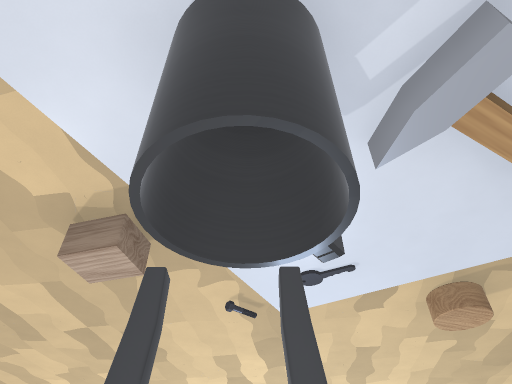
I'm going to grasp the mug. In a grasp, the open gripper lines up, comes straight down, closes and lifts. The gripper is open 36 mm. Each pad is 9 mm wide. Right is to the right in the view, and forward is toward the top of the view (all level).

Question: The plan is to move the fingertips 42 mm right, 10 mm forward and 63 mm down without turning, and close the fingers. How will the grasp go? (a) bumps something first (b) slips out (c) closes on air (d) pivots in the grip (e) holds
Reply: e

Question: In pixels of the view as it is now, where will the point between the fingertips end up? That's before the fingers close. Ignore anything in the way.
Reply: (331, 128)

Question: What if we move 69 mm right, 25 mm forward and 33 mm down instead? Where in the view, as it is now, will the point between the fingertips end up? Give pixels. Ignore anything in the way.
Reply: (427, 149)

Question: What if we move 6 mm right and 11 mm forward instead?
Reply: (241, 254)

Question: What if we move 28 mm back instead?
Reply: (228, 312)

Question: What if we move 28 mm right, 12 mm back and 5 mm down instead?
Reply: (304, 278)
